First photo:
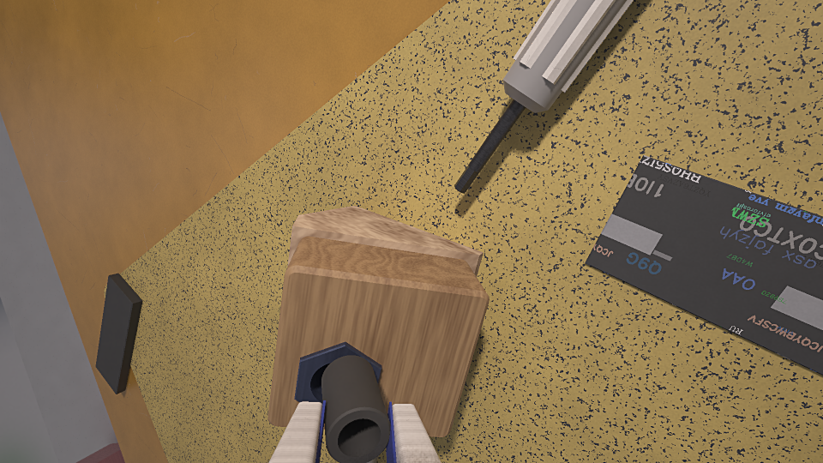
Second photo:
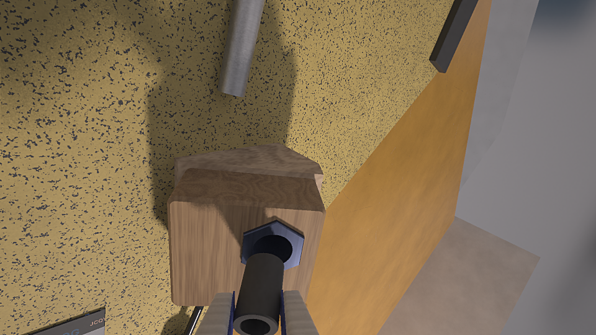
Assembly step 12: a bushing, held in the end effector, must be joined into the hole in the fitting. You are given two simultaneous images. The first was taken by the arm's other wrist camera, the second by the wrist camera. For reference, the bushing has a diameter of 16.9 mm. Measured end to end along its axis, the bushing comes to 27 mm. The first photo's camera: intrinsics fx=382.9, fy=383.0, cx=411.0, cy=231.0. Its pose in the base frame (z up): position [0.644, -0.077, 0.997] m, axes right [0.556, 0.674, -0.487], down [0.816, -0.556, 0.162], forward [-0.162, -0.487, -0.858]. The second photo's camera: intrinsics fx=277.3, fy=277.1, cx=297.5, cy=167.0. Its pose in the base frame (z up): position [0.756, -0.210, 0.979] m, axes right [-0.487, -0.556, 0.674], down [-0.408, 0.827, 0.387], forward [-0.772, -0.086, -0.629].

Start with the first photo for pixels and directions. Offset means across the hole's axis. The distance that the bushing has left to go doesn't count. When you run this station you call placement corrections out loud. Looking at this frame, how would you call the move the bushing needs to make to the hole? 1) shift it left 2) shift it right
1
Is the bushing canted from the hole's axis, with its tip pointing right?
no
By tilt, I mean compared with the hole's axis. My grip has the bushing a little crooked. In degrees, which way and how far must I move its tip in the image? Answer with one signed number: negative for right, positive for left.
-8°
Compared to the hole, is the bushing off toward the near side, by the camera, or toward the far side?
Toward the near side, 5.2 mm.
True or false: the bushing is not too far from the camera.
True
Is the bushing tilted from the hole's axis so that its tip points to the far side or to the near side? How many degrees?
8° to the far side
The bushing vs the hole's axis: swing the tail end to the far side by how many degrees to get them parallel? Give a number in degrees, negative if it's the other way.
8
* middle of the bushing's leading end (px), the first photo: [348, 379]
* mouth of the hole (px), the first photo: [338, 384]
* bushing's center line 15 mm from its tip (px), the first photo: [354, 409]
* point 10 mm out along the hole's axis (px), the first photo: [336, 407]
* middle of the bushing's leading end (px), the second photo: [265, 266]
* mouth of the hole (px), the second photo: [272, 251]
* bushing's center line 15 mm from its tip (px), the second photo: [260, 297]
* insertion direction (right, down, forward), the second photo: [-0.11, -0.41, 0.90]
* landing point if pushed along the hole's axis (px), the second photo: [265, 260]
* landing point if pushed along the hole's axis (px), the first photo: [348, 371]
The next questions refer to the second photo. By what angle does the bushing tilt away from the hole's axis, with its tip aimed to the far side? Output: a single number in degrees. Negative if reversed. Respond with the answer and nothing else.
-7
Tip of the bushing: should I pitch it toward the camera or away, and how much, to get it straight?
Away, 7°
